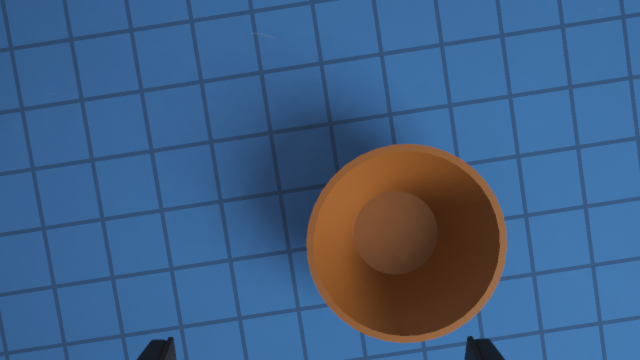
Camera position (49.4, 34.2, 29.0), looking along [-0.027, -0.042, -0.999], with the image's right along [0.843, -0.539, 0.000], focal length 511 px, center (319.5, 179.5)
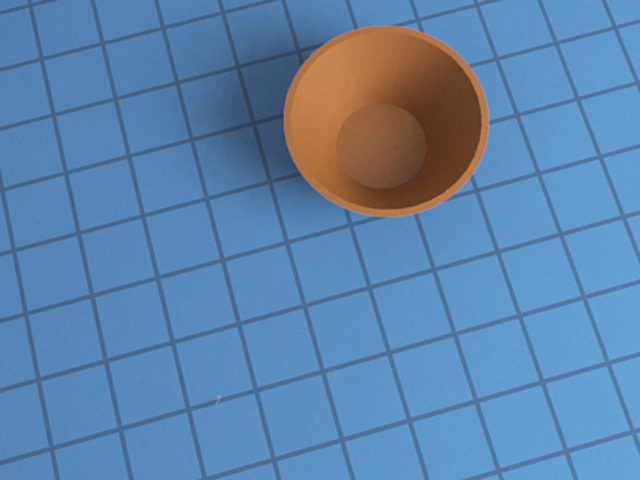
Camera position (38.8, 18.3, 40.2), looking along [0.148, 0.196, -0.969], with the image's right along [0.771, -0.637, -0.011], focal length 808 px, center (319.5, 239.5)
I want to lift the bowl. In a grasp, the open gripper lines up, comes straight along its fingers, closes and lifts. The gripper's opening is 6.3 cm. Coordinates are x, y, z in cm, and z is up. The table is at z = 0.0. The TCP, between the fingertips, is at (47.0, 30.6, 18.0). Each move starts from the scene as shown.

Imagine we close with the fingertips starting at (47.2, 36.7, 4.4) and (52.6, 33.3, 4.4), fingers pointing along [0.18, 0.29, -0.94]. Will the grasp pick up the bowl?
No

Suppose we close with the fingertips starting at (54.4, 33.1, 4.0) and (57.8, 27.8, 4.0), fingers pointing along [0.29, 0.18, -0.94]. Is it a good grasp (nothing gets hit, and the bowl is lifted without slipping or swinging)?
No.

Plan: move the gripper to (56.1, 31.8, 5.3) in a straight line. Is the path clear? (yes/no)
yes
